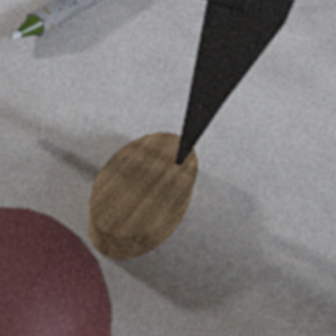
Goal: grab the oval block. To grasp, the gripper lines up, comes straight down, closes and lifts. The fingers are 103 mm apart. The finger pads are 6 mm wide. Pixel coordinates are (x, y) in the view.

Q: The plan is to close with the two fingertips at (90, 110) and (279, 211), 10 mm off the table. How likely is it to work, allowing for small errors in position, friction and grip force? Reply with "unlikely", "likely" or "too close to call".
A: too close to call
